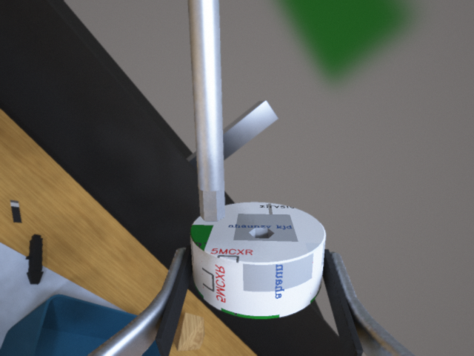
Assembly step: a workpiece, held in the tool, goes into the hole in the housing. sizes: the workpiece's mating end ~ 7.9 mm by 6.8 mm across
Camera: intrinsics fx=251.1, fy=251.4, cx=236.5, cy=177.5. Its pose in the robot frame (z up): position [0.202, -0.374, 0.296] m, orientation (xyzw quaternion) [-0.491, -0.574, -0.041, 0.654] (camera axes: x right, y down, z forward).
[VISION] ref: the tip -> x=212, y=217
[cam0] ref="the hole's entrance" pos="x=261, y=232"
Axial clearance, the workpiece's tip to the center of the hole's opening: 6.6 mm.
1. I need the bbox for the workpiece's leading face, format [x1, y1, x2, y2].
[202, 214, 222, 221]

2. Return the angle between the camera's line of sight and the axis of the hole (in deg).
63°

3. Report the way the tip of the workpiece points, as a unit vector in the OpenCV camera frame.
[0.01, 0.97, 0.26]

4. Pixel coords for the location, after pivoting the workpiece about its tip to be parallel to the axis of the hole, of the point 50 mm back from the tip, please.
x=205, y=40

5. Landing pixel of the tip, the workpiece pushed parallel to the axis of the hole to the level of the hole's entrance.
x=213, y=237

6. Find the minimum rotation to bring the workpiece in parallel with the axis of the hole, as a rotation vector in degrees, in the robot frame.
[0, 0, 0]

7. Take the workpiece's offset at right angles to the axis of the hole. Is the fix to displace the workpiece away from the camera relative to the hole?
Yes

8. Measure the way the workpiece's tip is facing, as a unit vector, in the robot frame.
[0.42, 0.68, -0.60]

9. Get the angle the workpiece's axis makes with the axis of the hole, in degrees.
0°
